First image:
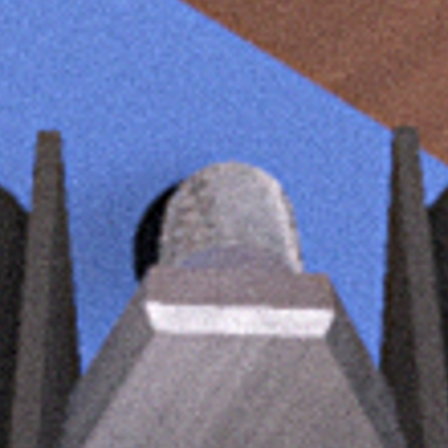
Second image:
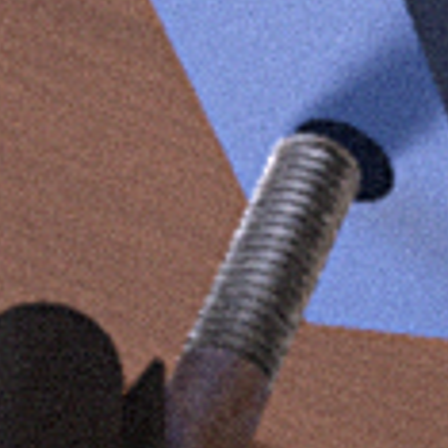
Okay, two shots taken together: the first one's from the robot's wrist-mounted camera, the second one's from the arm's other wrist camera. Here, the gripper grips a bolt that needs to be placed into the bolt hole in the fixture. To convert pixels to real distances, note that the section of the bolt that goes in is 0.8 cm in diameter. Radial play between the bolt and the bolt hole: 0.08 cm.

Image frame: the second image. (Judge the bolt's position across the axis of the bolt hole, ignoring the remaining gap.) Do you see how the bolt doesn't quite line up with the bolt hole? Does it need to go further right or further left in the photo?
It needs to go further right.

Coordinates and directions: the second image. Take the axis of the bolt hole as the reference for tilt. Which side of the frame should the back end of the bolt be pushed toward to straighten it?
Left

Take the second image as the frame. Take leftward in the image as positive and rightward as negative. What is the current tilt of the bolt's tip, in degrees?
7°

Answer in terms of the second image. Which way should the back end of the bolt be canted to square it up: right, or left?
It should be canted left.

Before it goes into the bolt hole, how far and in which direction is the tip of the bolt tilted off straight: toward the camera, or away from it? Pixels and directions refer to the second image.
4° away from the camera

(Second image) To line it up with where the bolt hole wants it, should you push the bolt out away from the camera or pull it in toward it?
Pull in

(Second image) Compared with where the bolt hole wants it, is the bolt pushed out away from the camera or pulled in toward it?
Pushed out
